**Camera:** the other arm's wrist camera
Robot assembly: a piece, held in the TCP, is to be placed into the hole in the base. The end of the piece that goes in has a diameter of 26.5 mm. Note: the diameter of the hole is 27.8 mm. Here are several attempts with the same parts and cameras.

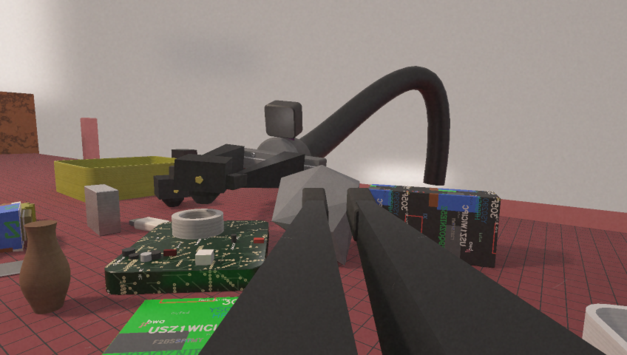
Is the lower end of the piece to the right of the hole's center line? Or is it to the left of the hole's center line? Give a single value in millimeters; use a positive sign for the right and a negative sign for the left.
5
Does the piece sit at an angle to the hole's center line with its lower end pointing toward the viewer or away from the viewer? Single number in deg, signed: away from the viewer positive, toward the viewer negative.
3
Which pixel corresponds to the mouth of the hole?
[198, 214]
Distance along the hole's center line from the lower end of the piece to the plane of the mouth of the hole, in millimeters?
7 mm

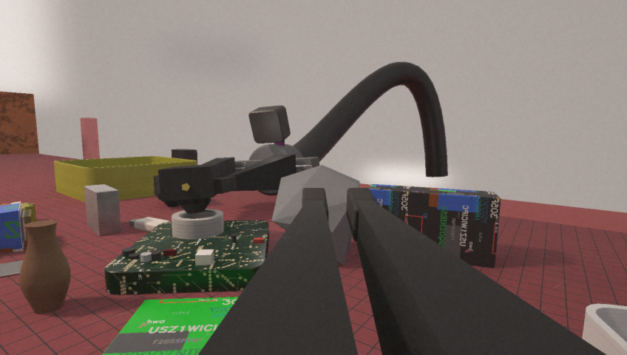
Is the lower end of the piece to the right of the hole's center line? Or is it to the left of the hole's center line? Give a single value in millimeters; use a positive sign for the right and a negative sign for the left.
-2
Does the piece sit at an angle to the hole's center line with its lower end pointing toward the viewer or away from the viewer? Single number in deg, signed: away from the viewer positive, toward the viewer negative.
-4
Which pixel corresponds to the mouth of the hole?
[198, 214]
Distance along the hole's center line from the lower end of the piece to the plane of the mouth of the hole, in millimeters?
1 mm

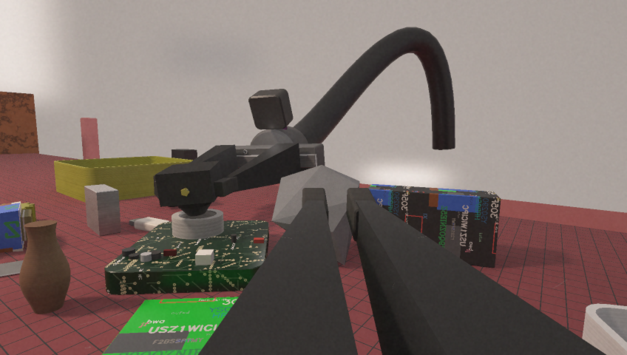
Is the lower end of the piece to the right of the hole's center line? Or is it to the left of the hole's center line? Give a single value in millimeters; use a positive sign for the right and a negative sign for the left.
-1
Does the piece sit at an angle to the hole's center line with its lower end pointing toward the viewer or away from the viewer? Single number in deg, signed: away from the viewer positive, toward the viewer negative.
3
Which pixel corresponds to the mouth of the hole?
[198, 214]
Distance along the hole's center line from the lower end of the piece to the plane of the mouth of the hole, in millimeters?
2 mm

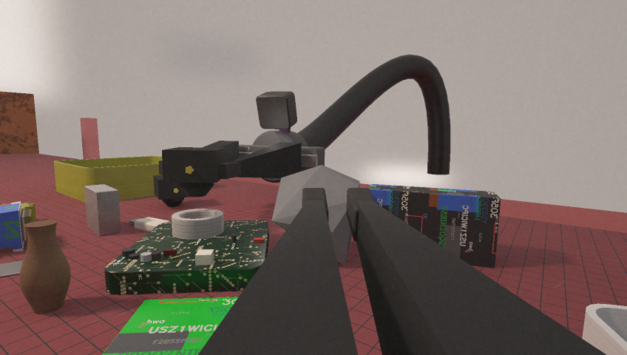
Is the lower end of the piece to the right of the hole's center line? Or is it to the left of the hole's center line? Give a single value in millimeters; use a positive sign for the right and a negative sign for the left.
0
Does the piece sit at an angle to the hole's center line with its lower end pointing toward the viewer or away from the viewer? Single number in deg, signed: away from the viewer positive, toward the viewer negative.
0
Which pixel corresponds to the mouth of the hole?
[198, 214]
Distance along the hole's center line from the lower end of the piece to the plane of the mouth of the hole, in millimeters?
16 mm

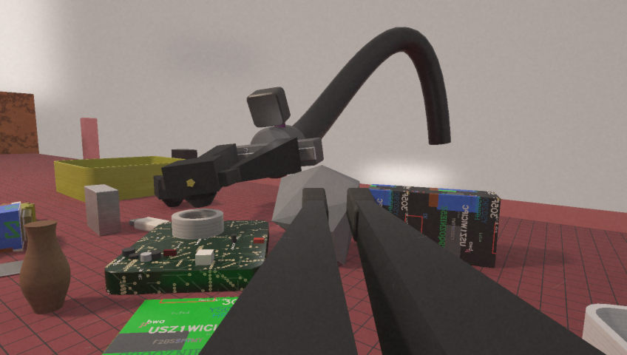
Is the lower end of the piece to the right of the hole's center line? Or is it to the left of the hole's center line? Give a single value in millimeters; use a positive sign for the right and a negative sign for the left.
4
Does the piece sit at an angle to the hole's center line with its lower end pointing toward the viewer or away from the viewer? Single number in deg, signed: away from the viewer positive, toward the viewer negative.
0
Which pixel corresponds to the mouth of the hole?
[198, 214]
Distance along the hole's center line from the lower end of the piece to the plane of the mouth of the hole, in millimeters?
6 mm

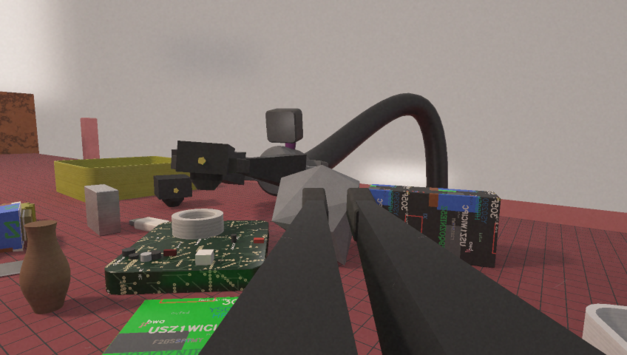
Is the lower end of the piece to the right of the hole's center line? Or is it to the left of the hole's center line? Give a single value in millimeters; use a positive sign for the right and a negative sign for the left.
7
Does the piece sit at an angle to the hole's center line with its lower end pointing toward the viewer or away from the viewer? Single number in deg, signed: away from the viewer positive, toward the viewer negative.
-7
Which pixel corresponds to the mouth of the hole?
[198, 214]
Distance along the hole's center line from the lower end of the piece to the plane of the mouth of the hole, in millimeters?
19 mm

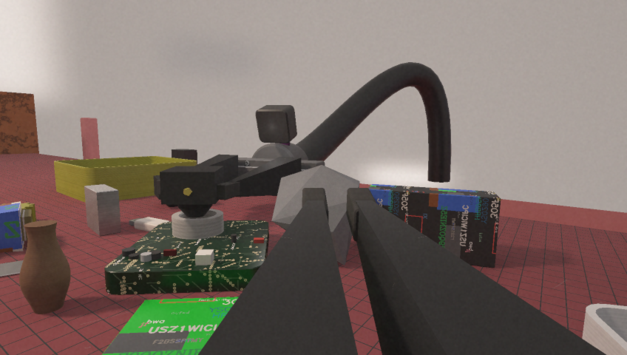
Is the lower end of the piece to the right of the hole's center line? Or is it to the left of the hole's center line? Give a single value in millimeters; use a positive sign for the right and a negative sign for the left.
-2
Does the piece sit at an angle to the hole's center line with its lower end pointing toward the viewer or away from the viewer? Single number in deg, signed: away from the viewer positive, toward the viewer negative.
0
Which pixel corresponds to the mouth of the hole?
[198, 214]
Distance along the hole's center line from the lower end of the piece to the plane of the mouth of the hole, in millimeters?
0 mm

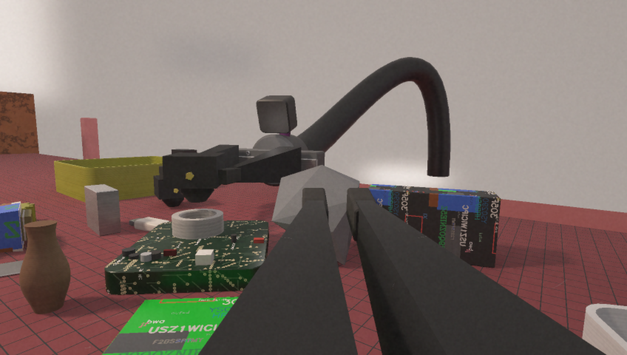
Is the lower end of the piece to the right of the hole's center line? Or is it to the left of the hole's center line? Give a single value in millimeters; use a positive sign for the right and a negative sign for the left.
0
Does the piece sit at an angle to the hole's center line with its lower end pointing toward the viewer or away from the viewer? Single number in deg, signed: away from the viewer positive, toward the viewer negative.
0
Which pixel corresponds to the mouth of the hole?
[198, 214]
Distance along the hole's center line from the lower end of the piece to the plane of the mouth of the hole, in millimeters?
11 mm
